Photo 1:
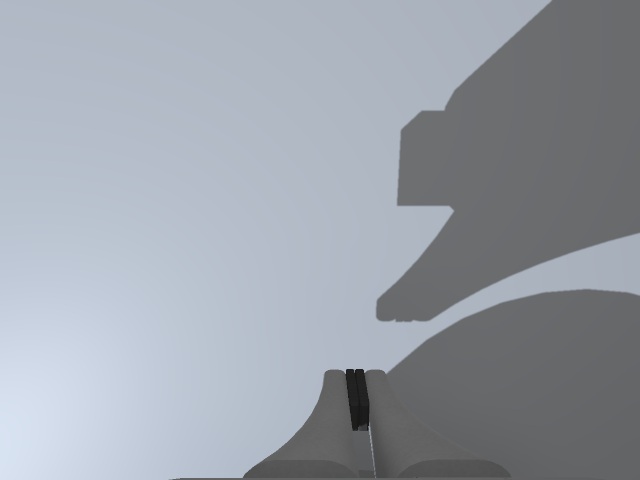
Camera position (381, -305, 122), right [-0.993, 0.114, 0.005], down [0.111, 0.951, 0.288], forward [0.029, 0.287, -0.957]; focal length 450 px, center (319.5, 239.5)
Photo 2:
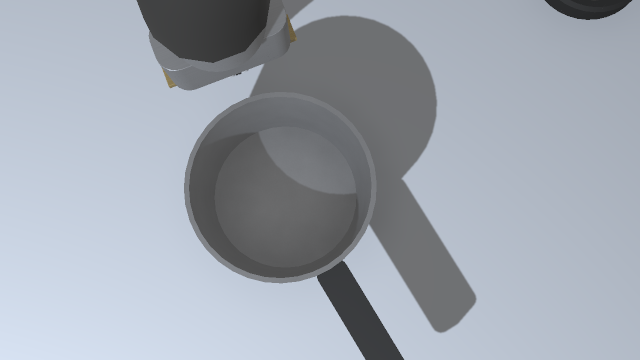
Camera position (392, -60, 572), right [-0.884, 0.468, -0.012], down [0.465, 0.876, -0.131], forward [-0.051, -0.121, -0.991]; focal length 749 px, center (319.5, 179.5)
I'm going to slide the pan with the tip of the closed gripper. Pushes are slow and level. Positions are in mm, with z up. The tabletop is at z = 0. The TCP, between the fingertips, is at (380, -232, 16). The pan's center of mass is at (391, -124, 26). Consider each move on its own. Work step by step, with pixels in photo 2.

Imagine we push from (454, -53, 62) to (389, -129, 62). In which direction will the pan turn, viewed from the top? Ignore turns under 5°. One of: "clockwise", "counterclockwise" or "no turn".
Center of mass: (287, 199)
Path: (251, 331) to (284, 187)
Looking along the push, its line passes 1 mm left of the center of mass.
That leaves almost no lever to turn it.
Answer: no turn

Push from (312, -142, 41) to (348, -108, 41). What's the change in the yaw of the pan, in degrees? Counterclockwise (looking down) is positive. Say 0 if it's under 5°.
Center of mass: (287, 199)
Path: (373, 124) to (351, 190)
Looking along the push, its line passes 42 mm left of the center of mass.
Pushing on the left turns it clockwise.
Answer: -22
